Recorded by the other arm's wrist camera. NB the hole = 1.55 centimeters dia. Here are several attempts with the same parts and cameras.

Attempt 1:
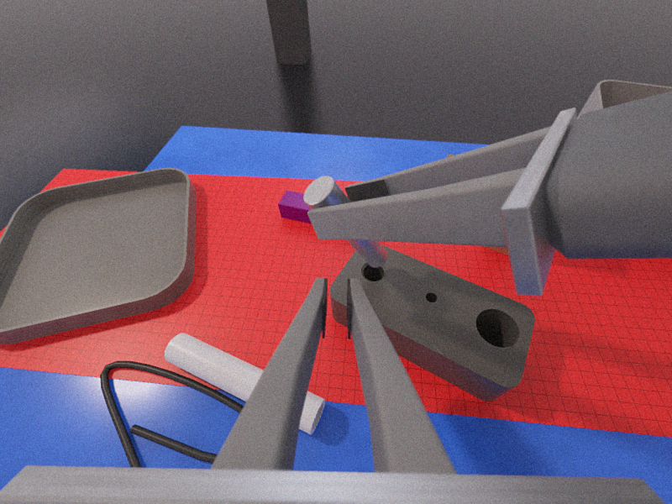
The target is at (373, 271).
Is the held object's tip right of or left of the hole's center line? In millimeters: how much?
2.4 mm right
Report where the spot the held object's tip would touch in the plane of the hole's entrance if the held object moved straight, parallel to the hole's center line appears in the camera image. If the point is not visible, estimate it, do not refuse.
(377, 271)
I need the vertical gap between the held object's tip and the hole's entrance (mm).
15.9

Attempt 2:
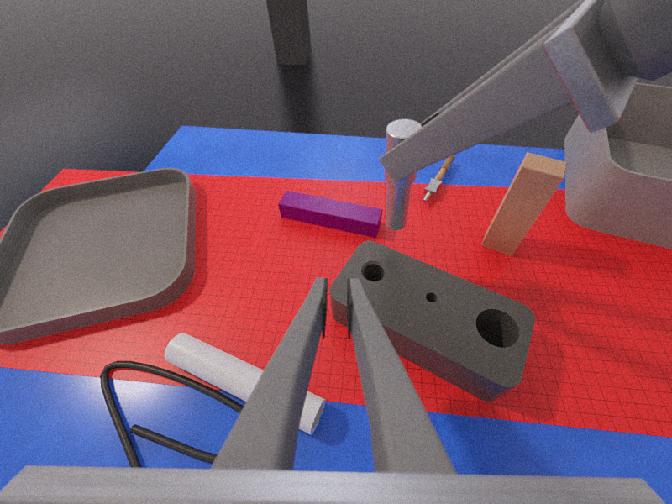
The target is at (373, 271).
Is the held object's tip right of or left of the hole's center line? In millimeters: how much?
11.1 mm right
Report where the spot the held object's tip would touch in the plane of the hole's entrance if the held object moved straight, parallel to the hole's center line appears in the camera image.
(392, 243)
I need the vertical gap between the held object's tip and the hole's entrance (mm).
22.7

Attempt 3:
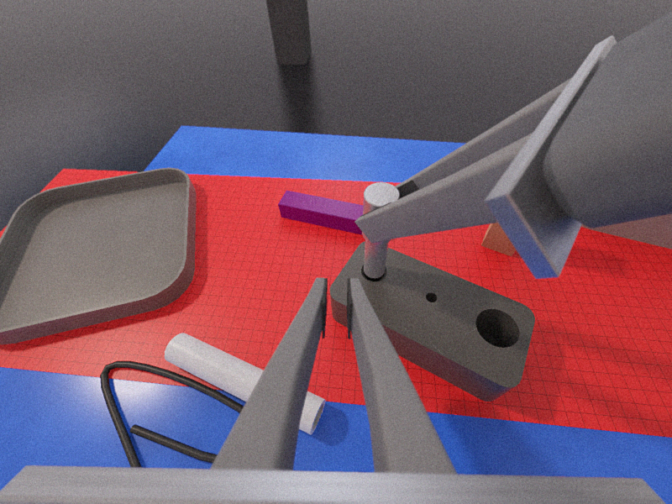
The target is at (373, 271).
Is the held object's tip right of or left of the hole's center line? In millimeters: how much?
0.0 mm
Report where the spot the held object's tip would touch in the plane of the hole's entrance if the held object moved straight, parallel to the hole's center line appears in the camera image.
(373, 271)
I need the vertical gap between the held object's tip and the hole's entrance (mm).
1.1

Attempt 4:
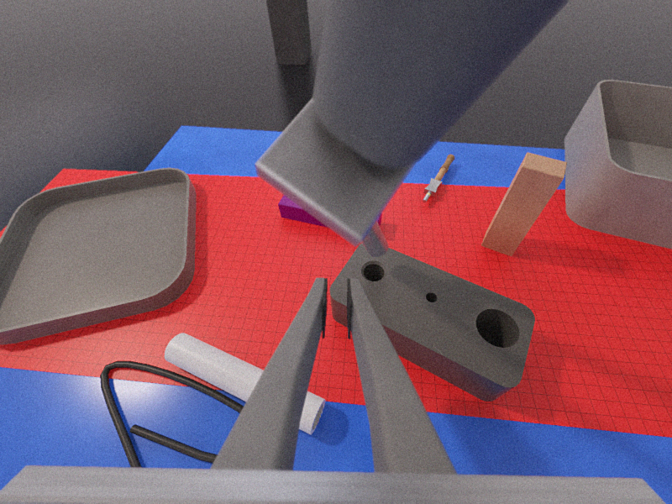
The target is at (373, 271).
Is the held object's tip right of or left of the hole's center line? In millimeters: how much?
1.4 mm right
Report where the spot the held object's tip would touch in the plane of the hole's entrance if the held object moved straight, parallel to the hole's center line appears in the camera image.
(376, 266)
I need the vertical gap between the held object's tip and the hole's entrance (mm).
21.9
